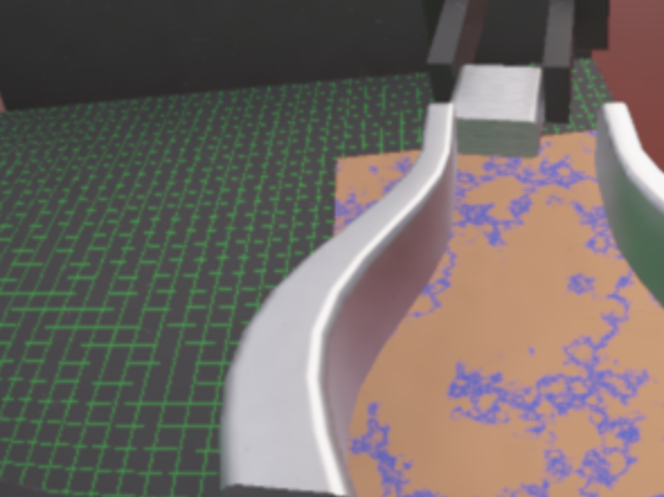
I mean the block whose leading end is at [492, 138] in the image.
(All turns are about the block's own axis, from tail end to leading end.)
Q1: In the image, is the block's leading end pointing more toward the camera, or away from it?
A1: Toward
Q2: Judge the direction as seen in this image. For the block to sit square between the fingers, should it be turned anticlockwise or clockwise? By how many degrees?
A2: Anticlockwise, 0.6°
